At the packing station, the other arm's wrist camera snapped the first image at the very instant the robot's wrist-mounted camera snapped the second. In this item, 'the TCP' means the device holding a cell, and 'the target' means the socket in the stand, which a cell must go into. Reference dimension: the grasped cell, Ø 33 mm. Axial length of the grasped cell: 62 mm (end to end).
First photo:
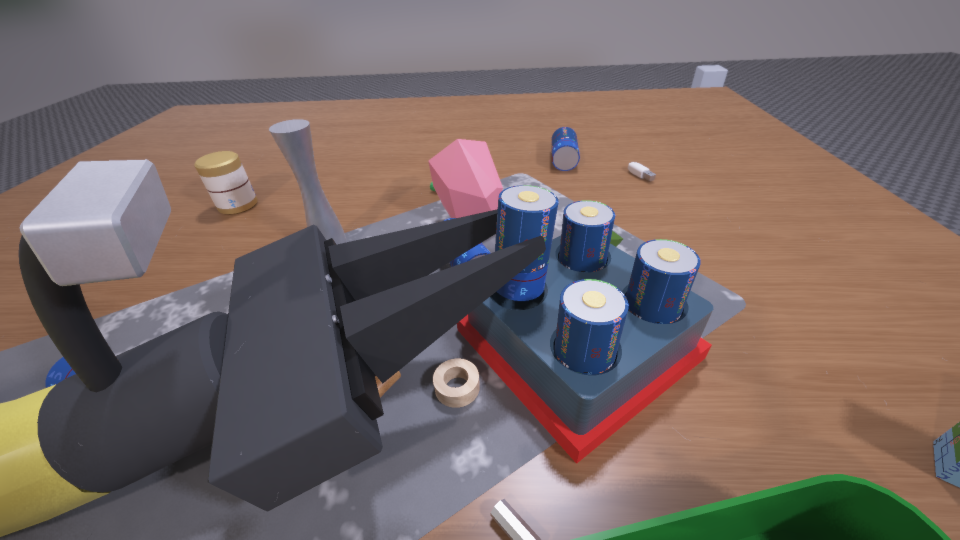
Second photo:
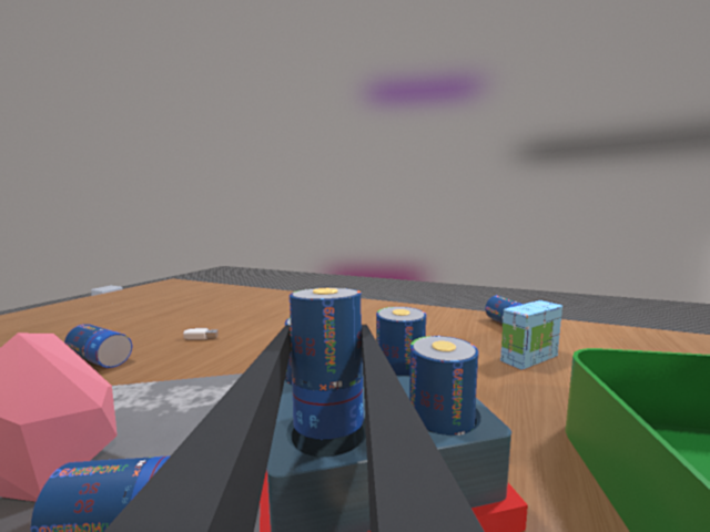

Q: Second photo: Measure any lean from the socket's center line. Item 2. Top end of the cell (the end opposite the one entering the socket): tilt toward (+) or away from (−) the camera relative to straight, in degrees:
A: -5°

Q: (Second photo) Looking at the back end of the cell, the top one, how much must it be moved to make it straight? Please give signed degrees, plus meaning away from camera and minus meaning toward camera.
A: -5°
